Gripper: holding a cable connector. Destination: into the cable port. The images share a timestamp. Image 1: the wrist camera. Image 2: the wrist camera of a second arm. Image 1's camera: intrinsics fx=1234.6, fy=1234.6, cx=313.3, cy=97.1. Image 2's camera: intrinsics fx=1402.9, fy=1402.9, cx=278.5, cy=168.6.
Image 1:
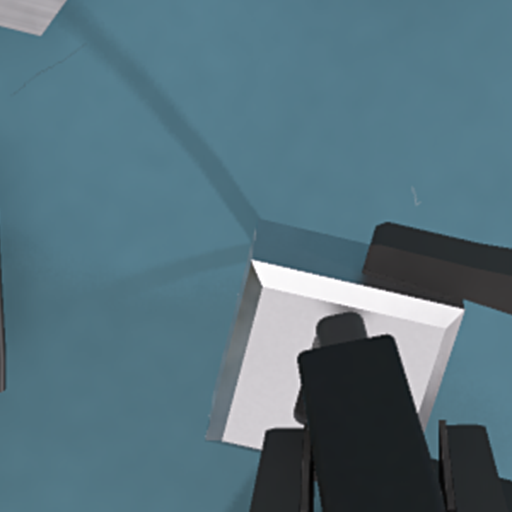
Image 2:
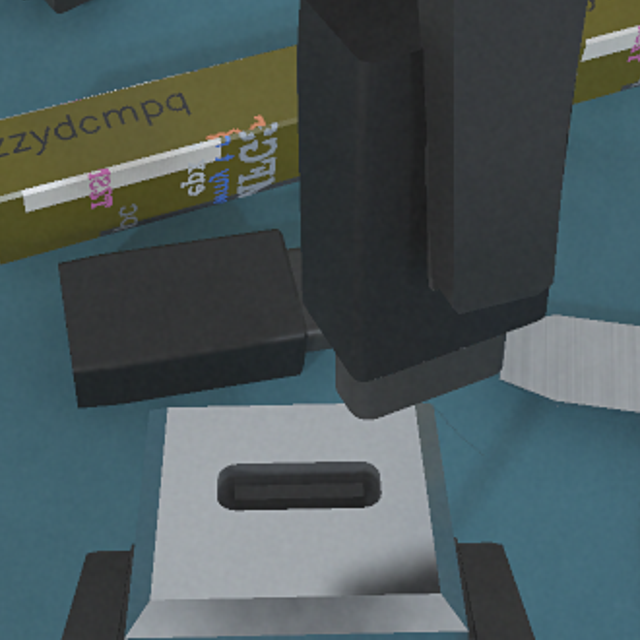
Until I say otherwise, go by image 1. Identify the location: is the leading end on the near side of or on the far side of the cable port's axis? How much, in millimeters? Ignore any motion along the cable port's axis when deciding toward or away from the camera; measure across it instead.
Near side, 11.2 mm
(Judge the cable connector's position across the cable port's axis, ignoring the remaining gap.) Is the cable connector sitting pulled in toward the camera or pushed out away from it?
Pulled in toward the camera, 11.2 mm.
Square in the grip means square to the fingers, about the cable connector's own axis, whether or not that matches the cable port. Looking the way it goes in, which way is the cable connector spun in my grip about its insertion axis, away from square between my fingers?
Counterclockwise
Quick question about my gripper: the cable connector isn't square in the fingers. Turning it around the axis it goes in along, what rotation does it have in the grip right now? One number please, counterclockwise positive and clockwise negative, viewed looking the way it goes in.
6.8°
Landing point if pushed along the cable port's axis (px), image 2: [415, 483]
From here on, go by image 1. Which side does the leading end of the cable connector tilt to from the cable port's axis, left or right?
Left
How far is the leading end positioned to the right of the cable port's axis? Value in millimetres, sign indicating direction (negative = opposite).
2.8
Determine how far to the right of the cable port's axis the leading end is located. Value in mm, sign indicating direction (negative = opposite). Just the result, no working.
2.8
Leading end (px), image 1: [346, 364]
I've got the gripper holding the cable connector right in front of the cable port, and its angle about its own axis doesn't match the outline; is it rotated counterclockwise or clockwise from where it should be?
It's rotated 23.4° counterclockwise from where it should be.
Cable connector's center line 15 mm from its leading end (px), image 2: [425, 258]
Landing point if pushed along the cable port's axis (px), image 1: [346, 311]
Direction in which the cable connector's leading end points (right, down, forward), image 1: [-0.11, -0.37, 0.92]
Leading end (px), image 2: [419, 376]
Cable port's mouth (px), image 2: [298, 485]
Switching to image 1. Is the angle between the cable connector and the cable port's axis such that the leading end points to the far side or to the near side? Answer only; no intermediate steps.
Near side
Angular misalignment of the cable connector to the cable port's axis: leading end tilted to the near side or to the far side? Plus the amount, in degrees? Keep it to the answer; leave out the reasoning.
Near side, 2.3°
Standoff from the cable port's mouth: 13.6 mm
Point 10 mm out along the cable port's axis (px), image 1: [324, 421]
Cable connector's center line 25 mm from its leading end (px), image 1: [376, 493]
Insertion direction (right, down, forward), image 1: [0.02, -0.34, 0.94]
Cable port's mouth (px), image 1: [325, 380]
